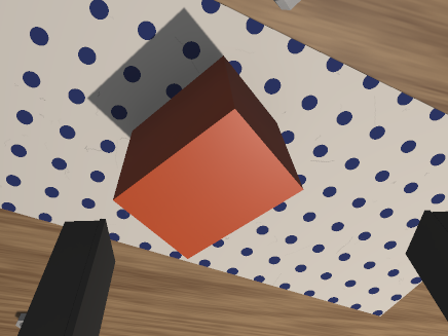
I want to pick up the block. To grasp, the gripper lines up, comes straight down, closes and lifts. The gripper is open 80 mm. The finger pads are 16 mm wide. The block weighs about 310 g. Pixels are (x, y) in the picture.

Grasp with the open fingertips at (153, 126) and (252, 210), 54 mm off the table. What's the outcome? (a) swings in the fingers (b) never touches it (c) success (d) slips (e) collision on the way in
c
